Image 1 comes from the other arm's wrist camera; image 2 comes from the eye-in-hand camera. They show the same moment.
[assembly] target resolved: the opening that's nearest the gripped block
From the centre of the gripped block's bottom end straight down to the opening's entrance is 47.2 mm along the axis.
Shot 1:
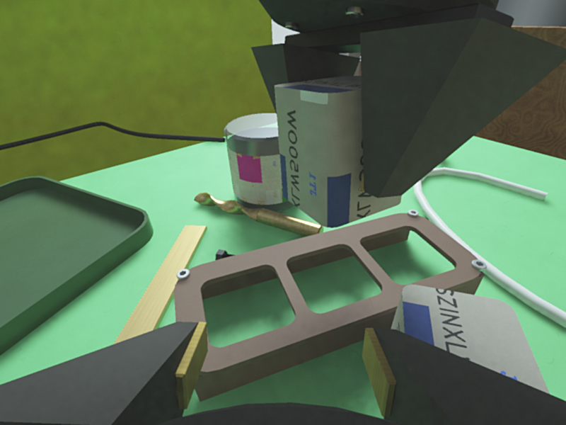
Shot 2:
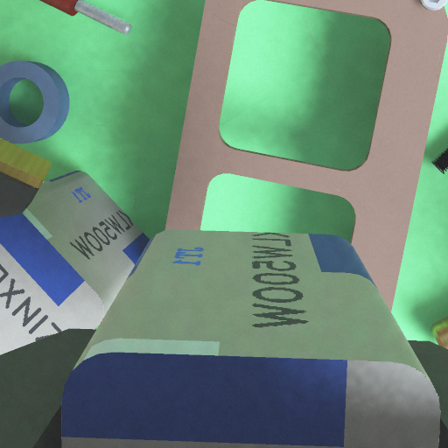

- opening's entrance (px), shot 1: [331, 274]
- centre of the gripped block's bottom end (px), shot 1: [338, 197]
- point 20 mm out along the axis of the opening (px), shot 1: [334, 245]
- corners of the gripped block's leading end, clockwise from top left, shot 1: [278, 193], [345, 173], [406, 202], [328, 231]
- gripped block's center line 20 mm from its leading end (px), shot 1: [339, 151]
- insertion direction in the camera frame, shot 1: [0.03, 0.82, 0.57]
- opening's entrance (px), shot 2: [269, 258]
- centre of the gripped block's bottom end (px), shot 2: [248, 336]
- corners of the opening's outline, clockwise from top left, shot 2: [209, 169], [360, 200], [330, 348], [183, 314]
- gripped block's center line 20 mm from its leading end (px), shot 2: [247, 398]
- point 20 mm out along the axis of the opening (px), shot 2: [263, 284]
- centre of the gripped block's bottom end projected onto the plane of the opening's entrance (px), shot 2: [268, 257]
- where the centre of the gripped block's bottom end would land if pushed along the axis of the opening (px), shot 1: [332, 274]
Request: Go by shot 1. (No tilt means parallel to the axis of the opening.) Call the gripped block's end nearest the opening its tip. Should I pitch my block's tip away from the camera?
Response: Yes.
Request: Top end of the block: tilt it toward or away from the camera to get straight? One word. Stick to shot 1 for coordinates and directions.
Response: toward
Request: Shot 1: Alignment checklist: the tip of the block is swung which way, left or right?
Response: right
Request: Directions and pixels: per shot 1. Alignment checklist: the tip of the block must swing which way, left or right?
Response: left
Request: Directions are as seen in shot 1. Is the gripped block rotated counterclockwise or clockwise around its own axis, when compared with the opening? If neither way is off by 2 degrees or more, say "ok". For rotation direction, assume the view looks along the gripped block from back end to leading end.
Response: counterclockwise
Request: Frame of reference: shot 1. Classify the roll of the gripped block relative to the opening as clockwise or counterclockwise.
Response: counterclockwise
